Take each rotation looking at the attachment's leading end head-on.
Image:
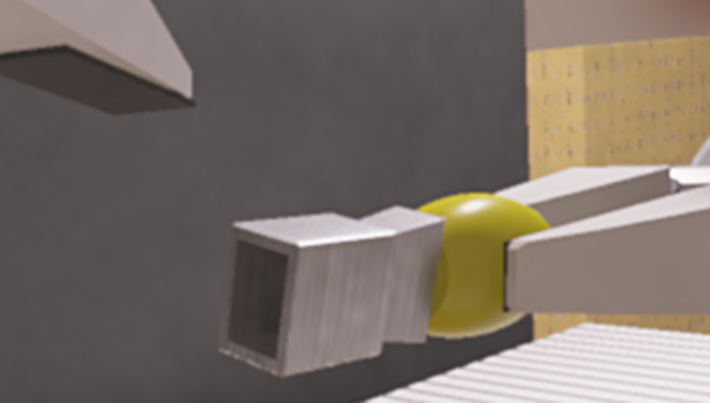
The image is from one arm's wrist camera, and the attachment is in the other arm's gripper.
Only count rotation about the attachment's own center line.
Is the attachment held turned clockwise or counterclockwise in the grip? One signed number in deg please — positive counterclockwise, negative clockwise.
-11.3
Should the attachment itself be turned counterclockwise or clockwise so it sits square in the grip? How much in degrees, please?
Counterclockwise, 11.3°
